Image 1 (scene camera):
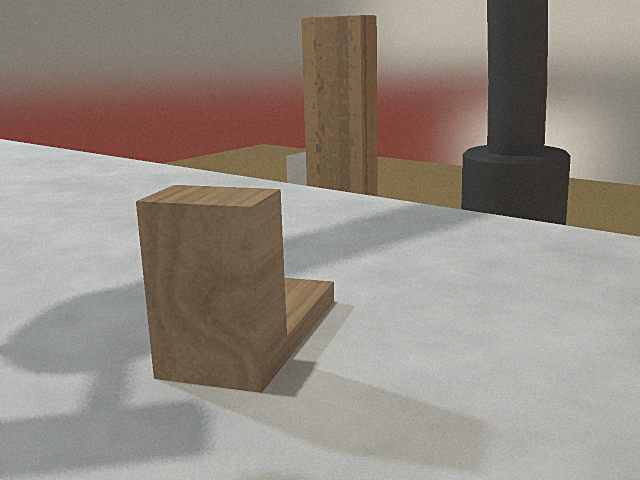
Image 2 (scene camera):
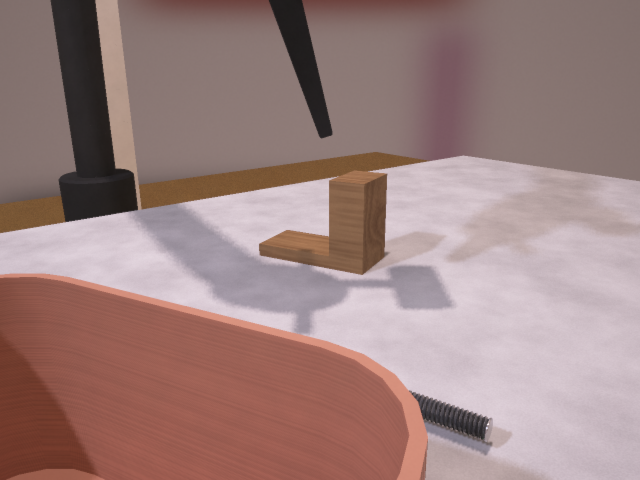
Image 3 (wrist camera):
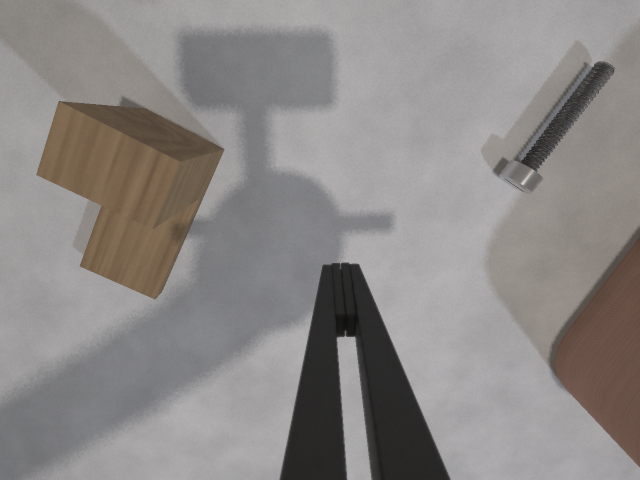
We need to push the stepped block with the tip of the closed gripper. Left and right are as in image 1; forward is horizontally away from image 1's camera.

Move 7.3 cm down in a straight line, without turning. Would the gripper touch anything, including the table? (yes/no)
no
